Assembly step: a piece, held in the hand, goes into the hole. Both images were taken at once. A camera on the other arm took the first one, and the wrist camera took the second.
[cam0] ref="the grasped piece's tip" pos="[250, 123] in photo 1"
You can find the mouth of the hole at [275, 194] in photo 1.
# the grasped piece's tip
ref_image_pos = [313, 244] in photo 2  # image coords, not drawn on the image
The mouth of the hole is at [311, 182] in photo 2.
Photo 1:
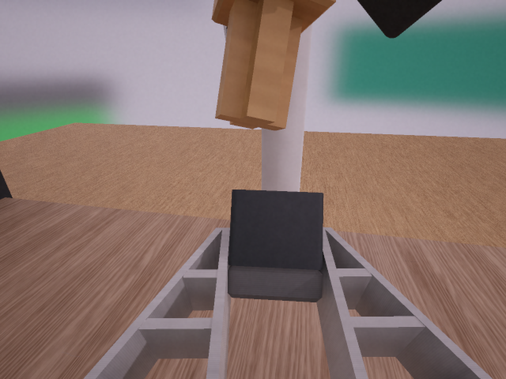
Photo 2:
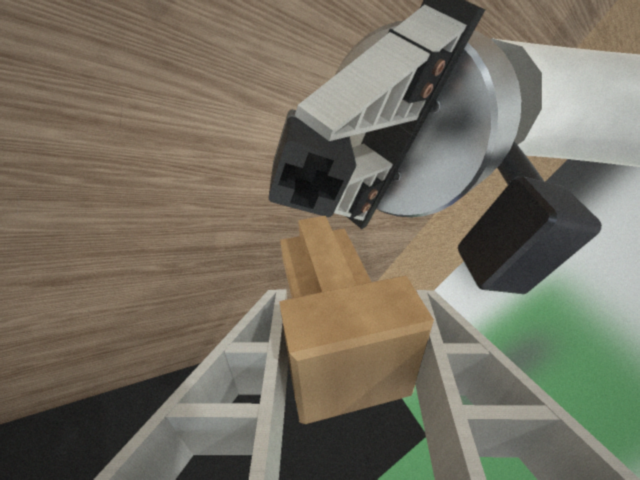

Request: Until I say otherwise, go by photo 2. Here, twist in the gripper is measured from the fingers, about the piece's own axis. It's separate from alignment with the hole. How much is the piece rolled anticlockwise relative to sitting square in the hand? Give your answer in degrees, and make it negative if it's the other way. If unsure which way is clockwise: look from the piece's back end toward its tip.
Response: 1

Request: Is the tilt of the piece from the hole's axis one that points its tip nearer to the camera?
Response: No

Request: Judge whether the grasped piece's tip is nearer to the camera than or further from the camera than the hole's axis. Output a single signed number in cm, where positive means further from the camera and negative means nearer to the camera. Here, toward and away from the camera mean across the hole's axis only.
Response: 0.79

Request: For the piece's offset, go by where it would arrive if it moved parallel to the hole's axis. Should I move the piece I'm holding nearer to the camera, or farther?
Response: I should move it nearer.

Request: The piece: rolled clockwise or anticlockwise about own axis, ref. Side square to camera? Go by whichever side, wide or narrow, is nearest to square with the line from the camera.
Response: Clockwise

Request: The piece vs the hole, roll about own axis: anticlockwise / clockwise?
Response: Anticlockwise

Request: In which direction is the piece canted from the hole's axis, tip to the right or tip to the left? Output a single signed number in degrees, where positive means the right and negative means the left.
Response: -11
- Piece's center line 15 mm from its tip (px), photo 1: [258, 64]
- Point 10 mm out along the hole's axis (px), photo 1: [276, 157]
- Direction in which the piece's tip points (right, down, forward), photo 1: [-0.15, 0.99, 0.07]
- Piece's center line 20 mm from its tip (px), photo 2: [333, 299]
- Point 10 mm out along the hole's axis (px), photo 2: [311, 202]
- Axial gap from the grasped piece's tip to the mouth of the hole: 1.82 cm
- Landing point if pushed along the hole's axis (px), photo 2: [311, 204]
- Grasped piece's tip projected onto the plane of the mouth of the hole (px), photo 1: [246, 192]

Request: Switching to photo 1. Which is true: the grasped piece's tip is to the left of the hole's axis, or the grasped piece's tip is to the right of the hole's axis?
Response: Left
